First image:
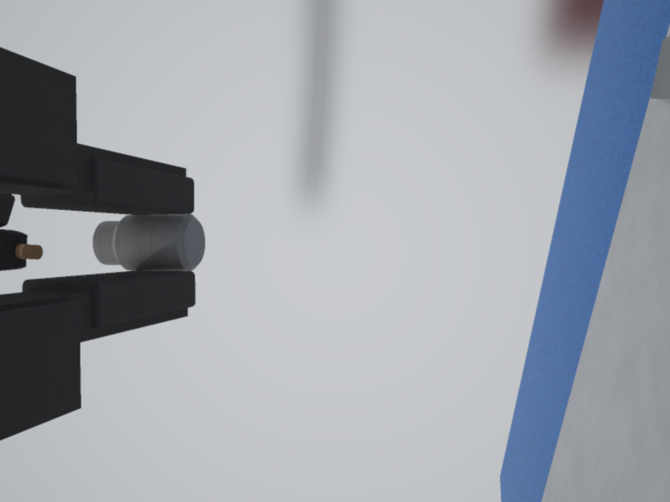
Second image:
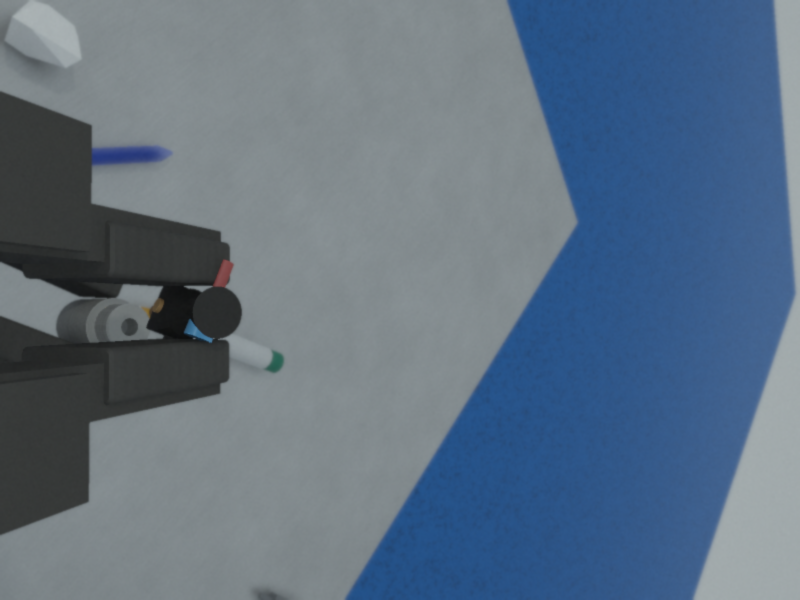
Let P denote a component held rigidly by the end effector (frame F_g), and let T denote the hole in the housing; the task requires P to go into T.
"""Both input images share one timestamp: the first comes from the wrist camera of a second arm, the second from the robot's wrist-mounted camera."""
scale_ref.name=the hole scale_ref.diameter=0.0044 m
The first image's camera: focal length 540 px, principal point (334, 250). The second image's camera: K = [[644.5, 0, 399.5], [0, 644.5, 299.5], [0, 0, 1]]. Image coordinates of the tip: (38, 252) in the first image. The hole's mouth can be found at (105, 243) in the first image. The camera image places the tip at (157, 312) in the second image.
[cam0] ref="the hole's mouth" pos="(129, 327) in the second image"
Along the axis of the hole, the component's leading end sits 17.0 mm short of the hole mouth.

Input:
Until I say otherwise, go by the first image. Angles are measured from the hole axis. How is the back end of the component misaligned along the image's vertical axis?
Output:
Tilted up
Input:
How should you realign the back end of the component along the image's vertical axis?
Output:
Tilt it down
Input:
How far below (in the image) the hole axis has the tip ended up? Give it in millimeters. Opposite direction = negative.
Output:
2
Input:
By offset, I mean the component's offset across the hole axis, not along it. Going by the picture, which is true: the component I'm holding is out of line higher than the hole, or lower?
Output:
lower
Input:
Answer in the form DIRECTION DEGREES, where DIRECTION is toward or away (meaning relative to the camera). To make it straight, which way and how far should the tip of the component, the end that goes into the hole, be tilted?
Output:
toward 9
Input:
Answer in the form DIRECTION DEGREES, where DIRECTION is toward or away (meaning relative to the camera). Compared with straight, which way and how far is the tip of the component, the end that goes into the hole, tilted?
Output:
away 9
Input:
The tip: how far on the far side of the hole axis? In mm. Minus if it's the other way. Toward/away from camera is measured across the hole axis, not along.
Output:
-4
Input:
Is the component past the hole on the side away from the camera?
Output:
No
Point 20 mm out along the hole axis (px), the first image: (39, 243)
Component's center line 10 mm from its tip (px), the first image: (2, 250)
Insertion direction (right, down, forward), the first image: [0.98, 0.00, -0.20]
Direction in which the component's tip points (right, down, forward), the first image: [1.00, 0.06, -0.04]
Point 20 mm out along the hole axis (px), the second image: (174, 328)
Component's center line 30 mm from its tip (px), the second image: (216, 312)
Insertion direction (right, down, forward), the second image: [-0.78, 0.01, 0.63]
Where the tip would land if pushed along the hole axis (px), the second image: (119, 312)
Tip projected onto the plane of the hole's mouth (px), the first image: (96, 252)
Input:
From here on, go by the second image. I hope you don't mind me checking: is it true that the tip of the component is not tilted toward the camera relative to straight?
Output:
Yes
